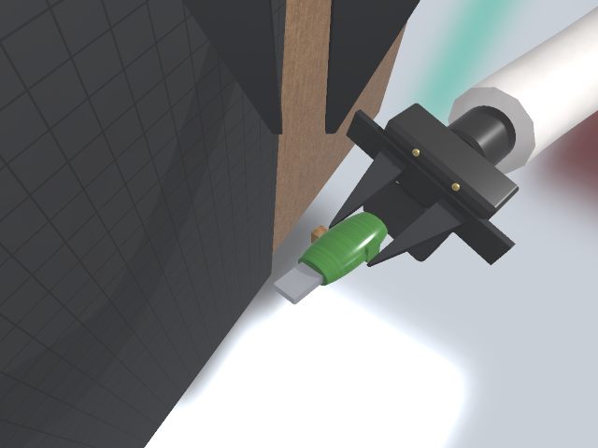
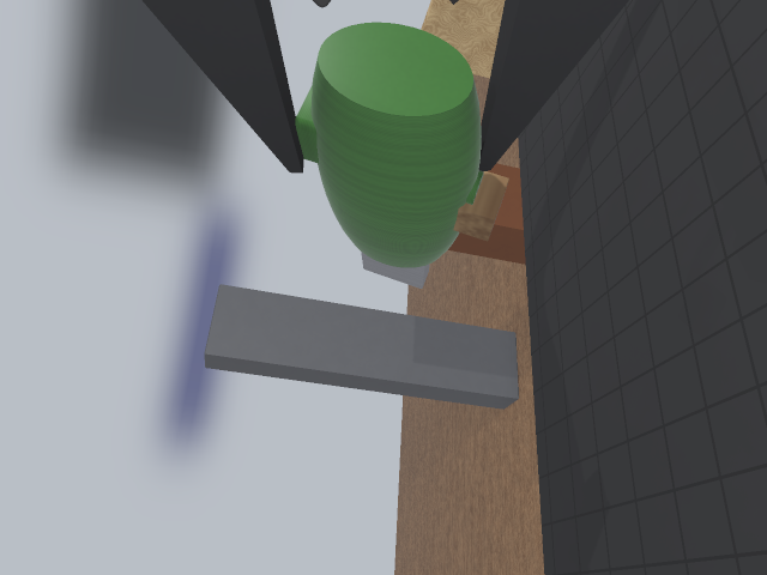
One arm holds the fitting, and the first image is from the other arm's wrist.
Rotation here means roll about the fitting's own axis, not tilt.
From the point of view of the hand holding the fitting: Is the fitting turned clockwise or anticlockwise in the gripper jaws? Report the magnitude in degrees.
20.9° clockwise
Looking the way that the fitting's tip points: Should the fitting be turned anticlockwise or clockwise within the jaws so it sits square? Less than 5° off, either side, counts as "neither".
Anticlockwise
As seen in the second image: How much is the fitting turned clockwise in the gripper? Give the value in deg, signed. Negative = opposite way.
20.9
